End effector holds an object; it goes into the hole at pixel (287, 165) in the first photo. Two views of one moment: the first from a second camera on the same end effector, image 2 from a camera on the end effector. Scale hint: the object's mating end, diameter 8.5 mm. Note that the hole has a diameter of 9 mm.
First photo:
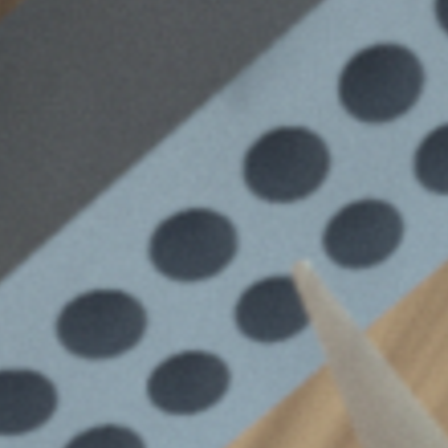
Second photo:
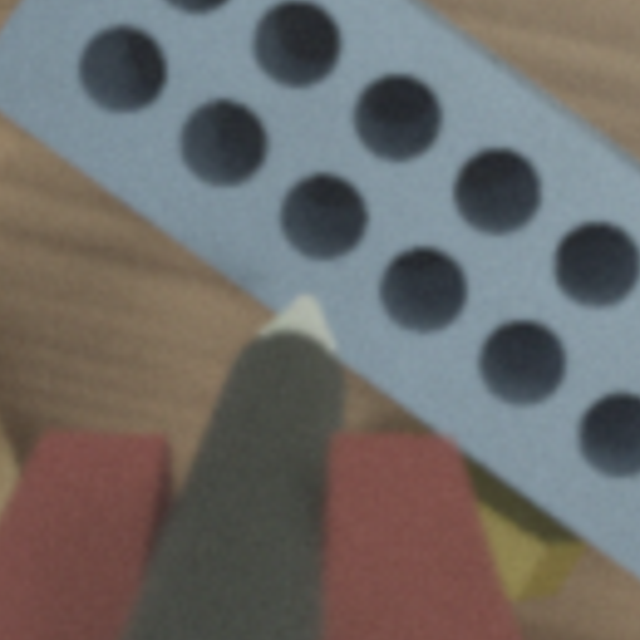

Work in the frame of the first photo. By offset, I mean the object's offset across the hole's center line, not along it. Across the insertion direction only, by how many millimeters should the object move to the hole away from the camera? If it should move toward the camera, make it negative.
+3.6 mm

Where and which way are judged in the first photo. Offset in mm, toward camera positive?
3.6 mm

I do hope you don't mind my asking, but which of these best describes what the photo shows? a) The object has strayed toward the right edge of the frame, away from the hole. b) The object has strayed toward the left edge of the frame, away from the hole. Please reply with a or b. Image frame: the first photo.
b

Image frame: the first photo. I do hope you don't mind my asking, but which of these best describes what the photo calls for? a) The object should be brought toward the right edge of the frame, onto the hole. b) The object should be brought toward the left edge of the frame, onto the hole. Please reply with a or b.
a
